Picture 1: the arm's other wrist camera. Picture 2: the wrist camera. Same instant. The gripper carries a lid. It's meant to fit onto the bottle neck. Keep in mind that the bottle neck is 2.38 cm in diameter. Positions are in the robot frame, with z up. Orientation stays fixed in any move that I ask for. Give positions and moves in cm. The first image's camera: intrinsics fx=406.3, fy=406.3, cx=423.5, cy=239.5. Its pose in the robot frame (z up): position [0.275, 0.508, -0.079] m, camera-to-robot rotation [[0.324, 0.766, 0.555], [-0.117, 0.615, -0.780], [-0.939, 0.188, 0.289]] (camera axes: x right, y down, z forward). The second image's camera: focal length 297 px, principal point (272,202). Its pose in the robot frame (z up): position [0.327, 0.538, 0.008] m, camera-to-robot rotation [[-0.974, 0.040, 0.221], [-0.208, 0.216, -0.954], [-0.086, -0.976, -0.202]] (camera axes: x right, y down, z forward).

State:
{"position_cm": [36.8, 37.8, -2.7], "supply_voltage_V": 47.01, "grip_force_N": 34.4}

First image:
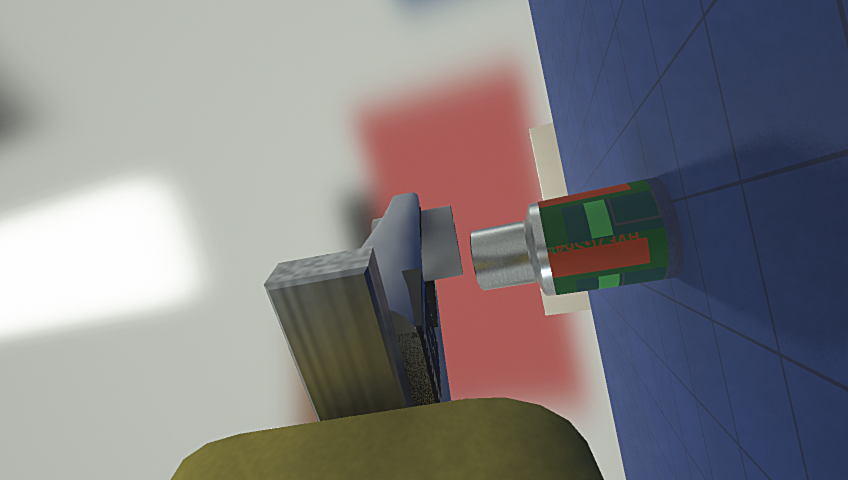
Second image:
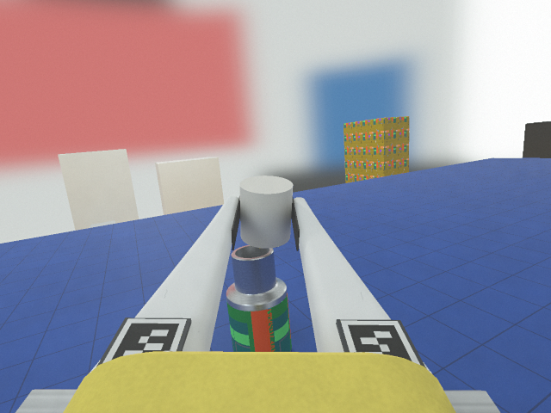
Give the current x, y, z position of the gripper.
[36.8, 37.8, -2.7]
